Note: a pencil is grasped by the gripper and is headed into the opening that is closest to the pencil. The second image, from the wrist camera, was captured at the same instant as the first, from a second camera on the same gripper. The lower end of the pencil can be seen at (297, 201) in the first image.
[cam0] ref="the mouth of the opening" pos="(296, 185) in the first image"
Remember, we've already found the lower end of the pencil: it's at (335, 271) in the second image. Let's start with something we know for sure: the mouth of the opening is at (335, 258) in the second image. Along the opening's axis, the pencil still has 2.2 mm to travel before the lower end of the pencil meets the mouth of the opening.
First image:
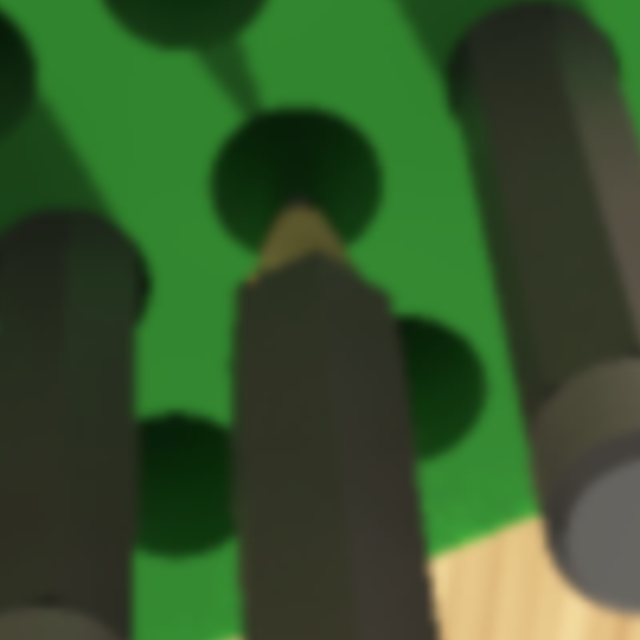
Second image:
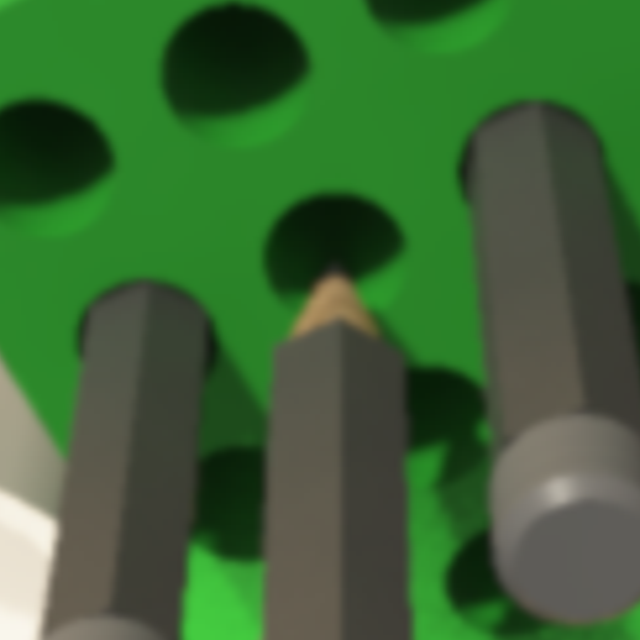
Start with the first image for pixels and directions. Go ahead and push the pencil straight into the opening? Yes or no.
Yes. It's lined up and straight, so guide it straight in.
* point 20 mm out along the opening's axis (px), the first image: (311, 341)
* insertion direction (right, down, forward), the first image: [0.01, -0.36, 0.93]
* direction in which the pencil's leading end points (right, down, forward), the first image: [0.01, -0.36, 0.93]
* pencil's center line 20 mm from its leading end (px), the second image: (335, 409)
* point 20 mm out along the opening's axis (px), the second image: (335, 393)
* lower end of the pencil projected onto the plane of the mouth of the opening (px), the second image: (335, 258)
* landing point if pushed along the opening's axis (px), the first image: (296, 185)
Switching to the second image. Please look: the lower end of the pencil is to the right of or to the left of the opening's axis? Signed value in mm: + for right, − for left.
0
